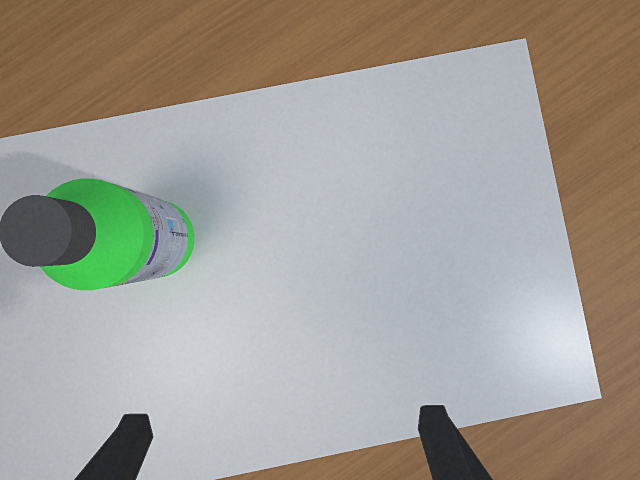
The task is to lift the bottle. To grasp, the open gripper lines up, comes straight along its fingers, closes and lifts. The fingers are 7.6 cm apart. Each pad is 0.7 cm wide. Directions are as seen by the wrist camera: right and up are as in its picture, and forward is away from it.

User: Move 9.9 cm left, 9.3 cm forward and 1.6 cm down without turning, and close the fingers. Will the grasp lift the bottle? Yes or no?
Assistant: No

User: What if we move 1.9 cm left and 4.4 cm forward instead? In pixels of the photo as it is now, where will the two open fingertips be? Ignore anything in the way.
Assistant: (150, 374) and (344, 368)

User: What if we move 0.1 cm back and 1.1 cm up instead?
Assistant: (150, 385) and (419, 378)

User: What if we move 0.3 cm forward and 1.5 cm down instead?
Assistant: (156, 472) and (417, 464)

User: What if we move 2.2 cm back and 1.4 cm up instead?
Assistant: (111, 407) and (441, 398)

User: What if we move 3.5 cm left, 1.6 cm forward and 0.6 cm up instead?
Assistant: (64, 384) and (299, 378)

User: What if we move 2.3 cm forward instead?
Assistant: (179, 394) and (402, 388)

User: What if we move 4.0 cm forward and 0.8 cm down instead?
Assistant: (194, 397) and (393, 391)
